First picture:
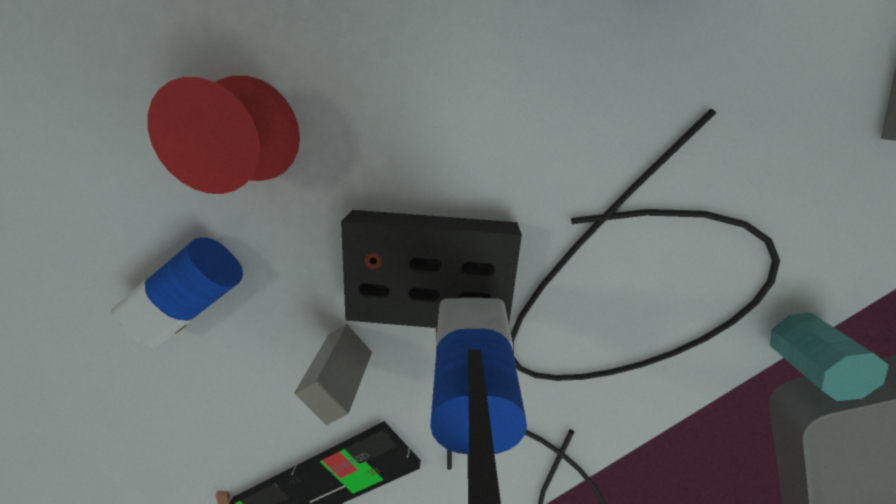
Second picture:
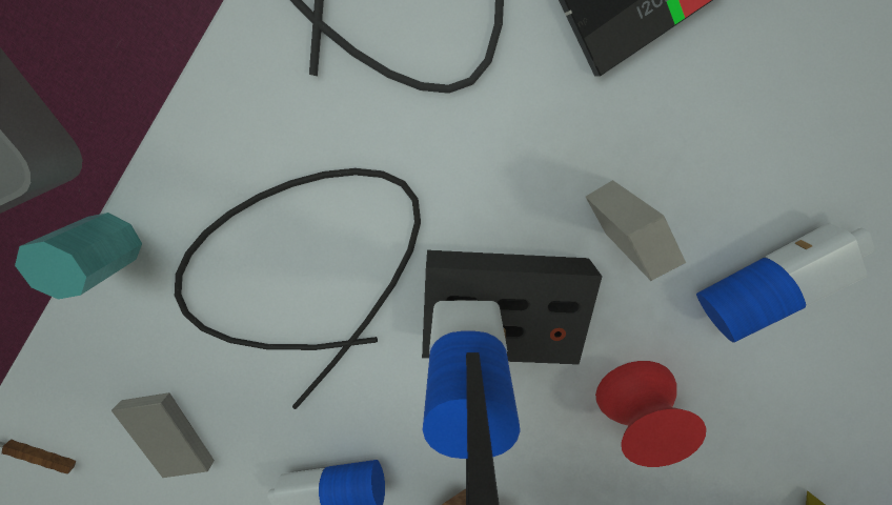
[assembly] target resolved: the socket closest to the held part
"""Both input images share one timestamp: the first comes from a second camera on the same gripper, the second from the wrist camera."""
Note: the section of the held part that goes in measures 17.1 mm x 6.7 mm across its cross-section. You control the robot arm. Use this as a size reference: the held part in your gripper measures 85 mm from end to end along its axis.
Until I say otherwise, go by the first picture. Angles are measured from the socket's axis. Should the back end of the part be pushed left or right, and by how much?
Left, 2°
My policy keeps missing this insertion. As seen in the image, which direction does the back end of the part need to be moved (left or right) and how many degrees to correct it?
Left, 2 degrees
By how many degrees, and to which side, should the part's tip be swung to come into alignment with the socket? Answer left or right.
2 degrees, right
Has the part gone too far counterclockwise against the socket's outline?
Yes
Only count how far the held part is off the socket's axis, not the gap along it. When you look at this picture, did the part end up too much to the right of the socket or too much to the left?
left
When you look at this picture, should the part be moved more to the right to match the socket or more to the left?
right
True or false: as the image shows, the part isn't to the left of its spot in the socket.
False
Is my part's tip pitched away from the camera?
No.
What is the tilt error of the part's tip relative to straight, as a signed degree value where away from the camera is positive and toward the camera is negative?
-2°
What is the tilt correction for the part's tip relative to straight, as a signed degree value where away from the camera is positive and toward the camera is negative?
+2°
